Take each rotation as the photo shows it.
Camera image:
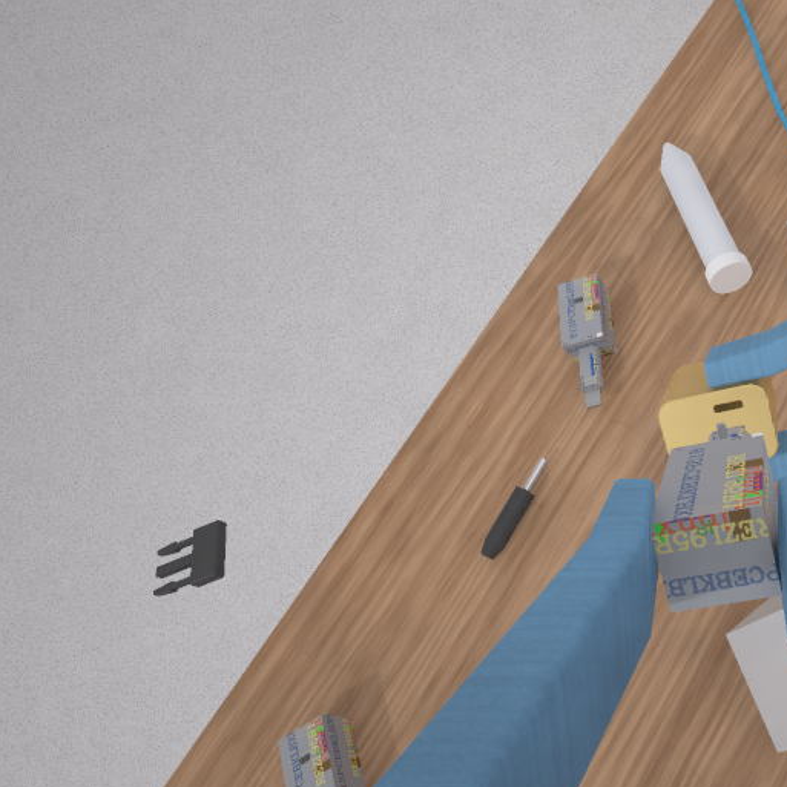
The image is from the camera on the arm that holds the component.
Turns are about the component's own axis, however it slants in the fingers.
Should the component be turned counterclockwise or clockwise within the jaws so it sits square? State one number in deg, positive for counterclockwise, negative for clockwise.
-12
